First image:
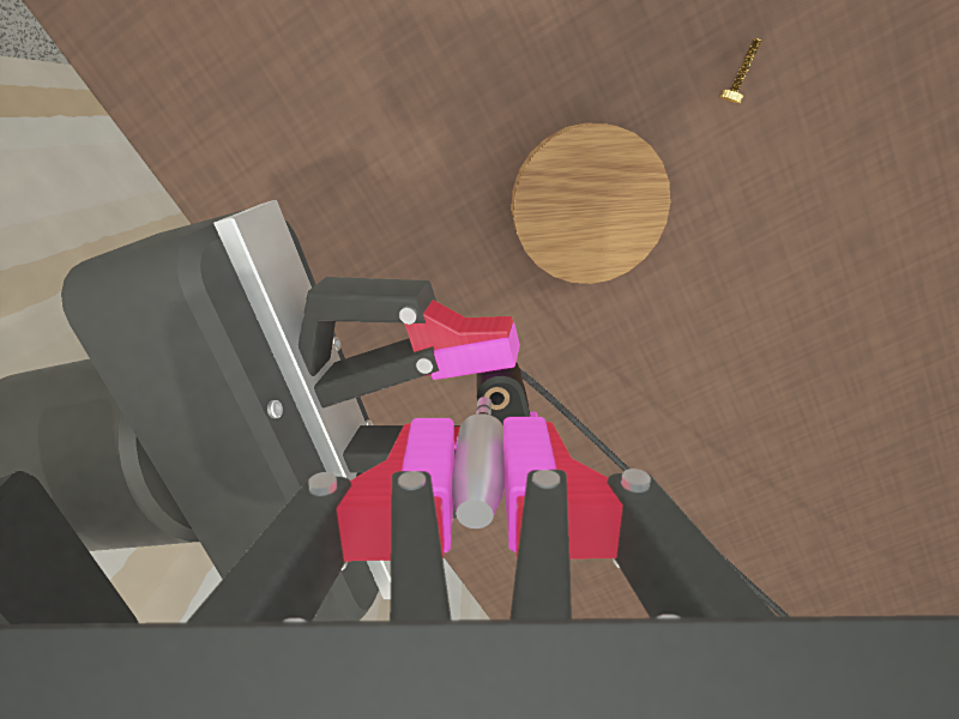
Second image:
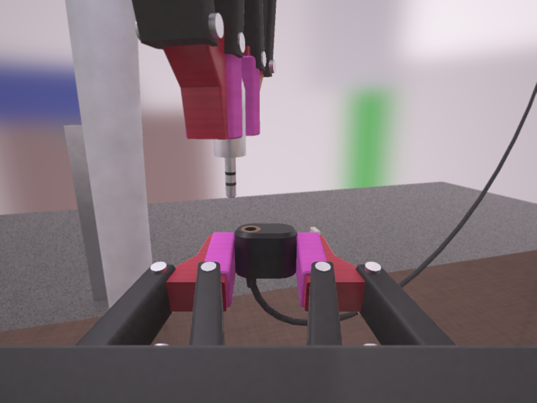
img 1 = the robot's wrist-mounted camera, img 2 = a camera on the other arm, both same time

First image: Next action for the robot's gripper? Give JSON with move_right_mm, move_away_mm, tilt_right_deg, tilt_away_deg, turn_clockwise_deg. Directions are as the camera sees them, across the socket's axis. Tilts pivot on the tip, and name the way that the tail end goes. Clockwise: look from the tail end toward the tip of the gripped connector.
{"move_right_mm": 3.2, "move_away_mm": 5.7, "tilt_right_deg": 4, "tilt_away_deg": -1, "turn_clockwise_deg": 0}
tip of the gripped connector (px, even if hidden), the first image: (484, 402)
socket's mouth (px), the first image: (496, 398)
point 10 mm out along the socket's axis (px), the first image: (498, 417)
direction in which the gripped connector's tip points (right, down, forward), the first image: [0.06, -0.43, 0.90]
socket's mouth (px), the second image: (250, 229)
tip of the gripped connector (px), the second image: (231, 196)
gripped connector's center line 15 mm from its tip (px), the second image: (229, 151)
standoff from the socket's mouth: 12.0 mm
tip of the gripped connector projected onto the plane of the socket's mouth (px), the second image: (232, 231)
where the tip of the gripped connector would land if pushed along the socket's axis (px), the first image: (484, 380)

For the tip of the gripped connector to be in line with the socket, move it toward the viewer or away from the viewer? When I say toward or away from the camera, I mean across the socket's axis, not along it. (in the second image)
away
